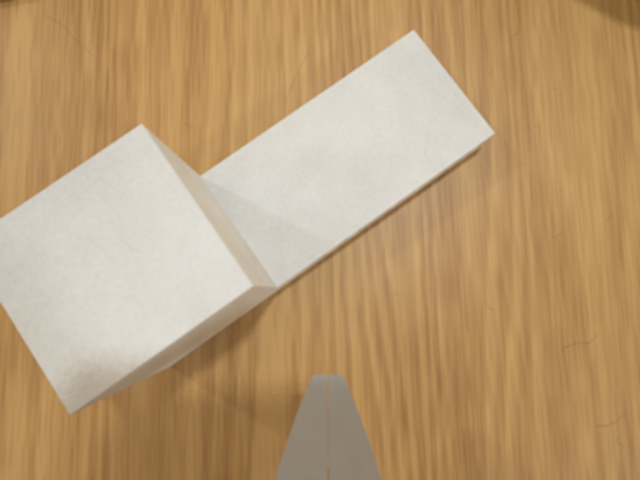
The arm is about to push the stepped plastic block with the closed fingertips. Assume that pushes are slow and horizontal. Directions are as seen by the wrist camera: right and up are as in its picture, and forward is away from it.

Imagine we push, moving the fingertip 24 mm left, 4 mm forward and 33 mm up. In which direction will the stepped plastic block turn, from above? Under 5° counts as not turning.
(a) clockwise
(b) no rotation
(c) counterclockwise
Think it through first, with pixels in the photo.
The push goes from (328, 400) to (228, 257).
In the photo, it goes mostly up.
The center of mass is at (220, 234). Projected to the push's height, it's at (208, 227).
The push's line passes through the center of mass.
Pushing up, through the center of mass, slides it with almost no turn.
Answer: b

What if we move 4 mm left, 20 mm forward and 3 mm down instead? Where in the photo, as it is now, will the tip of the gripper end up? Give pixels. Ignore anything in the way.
(311, 385)

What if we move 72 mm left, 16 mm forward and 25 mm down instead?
(63, 472)

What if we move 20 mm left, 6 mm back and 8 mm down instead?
(236, 444)

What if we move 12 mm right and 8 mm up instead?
(379, 366)
